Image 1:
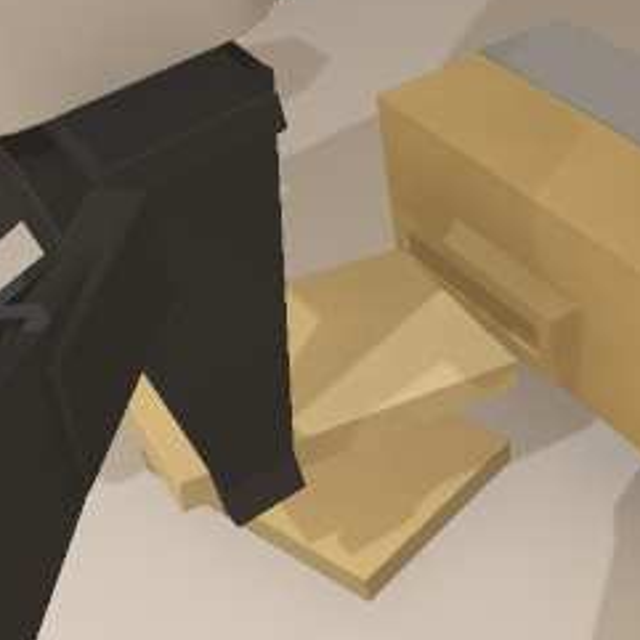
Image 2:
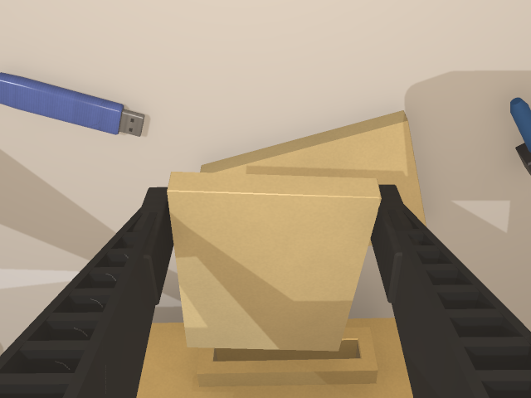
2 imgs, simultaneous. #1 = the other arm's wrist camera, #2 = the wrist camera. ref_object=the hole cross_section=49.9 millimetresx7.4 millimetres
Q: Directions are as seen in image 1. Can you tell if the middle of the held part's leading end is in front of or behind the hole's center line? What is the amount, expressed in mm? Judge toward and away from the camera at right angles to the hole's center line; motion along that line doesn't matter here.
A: In front, 7.1 mm
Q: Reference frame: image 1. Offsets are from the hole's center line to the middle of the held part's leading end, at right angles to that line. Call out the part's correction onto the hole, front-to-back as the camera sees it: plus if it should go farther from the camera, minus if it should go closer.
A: +7.1 mm
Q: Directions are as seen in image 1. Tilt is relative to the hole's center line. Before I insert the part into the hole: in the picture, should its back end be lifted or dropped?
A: Dropped
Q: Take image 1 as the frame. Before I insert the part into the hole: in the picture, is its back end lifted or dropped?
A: Lifted
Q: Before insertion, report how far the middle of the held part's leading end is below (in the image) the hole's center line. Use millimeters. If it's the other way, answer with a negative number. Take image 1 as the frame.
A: 3.4
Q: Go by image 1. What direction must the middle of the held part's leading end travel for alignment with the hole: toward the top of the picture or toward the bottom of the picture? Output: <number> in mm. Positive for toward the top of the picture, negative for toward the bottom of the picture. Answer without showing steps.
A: 3.4
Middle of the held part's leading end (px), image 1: x=455, y=313
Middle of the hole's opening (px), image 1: x=468, y=289
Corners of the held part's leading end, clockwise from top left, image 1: x=400, y=247, x=517, y=360, x=516, y=387, x=401, y=272
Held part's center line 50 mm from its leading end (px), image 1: x=235, y=386
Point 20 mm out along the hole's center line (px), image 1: x=393, y=327
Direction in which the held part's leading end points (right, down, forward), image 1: [0.82, -0.25, 0.51]
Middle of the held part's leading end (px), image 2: x=263, y=340
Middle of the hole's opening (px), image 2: x=286, y=349
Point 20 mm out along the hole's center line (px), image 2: x=285, y=311
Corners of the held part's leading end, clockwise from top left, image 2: x=189, y=329, x=336, y=332, x=338, y=351, x=187, y=347
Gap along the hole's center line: 8.6 mm
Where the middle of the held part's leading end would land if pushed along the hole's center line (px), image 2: x=264, y=355
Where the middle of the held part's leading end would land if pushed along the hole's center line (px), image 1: x=487, y=297
